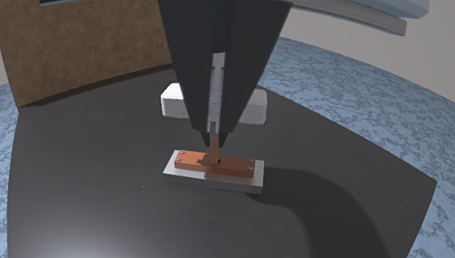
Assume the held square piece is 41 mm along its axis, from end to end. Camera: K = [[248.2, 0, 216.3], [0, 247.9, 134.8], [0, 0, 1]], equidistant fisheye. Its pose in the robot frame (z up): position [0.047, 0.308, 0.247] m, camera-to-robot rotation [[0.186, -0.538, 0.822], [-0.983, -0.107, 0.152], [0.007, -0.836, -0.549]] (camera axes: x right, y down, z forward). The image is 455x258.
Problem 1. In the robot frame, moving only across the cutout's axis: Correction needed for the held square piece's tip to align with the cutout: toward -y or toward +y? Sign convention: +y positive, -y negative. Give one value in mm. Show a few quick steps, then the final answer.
Move to the right ≈ 3.9 mm, along [0.19, -0.98, 0.00]
Move away from the viewer ≈ 1.5 mm, along [0.98, 0.19, 0.00]
y: 3.9 × -0.98 + 1.5 × 0.19 = -3.5 mm
=> -3.5

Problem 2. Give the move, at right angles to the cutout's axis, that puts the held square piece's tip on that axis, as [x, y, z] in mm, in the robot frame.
[2.2, -3.5, 0.0]

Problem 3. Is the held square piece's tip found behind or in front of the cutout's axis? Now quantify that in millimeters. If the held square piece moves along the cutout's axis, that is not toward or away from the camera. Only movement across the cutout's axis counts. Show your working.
Leading end at (214, 161), cutout at (217, 161)
Gap along the axis ≈ 0.4 mm
Pushed straight in, it lands at (214, 161)
Its miss has a component of 0.7 px toward the viewer
Scale that way ≈ 0.45 px/mm
Offset = 0.7 / 0.45 = 1.6 mm
=> 1.6 mm in front

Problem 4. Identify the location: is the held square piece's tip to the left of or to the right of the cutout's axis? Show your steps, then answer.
Leading end at (214, 161), cutout at (217, 161)
Gap along the axis ≈ 0.4 mm
Pushed straight in, it lands at (214, 161)
Its miss has a component of 2.8 px to the left
Scale that way ≈ 0.72 px/mm
Offset = 2.8 / 0.72 = 3.9 mm
=> left

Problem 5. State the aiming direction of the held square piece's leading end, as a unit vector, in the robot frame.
[0.05, 0.01, -1.00]

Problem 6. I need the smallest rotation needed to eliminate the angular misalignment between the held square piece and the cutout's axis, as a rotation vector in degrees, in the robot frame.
[-1, 3, 0]

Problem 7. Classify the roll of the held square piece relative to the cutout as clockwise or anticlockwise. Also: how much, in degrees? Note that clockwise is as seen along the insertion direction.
Unclear from this view: somewhere between 19° clockwise and 35° anticlockwise. I'd look again from closer, or from another side.

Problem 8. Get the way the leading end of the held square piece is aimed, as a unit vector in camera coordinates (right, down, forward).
[-0.01, 0.81, 0.59]

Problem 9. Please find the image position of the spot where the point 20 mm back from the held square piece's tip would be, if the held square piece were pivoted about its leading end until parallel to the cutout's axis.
(214, 150)
